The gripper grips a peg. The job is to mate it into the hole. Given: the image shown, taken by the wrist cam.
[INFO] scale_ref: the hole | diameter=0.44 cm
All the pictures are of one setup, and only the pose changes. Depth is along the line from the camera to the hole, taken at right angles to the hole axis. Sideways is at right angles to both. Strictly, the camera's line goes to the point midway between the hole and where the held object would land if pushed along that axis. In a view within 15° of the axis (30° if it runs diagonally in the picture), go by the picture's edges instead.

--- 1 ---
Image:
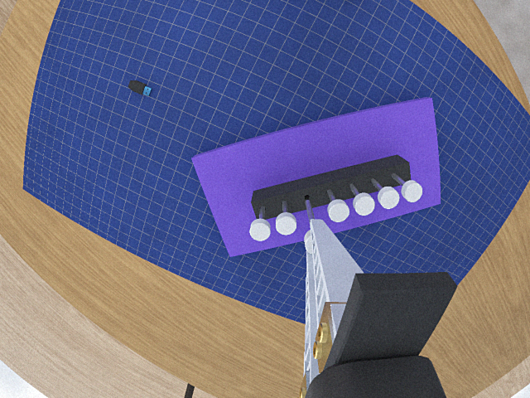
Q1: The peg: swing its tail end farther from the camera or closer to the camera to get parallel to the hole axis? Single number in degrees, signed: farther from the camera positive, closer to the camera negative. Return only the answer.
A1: 0

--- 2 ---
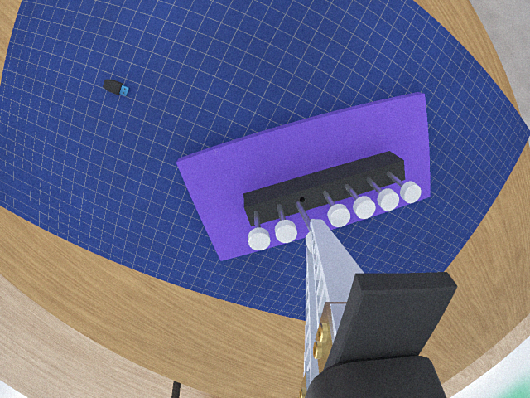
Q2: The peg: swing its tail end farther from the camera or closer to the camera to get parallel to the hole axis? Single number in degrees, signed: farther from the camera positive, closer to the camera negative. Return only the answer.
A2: 4
